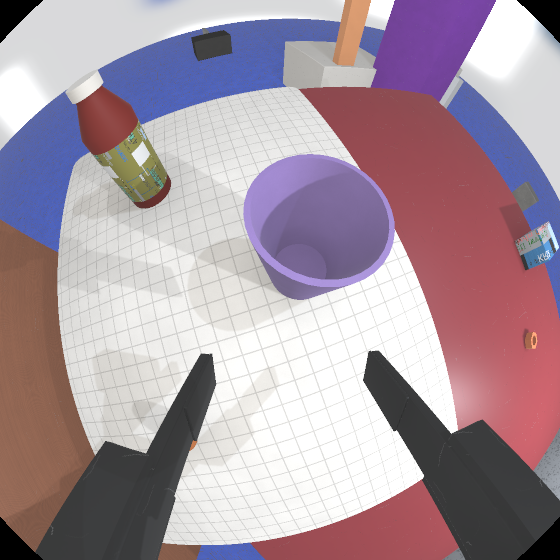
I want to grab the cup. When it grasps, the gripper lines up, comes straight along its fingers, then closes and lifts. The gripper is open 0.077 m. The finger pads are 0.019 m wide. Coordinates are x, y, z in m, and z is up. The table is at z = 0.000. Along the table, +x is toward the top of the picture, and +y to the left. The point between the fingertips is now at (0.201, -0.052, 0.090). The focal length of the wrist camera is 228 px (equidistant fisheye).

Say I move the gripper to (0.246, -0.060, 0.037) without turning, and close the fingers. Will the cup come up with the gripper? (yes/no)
no
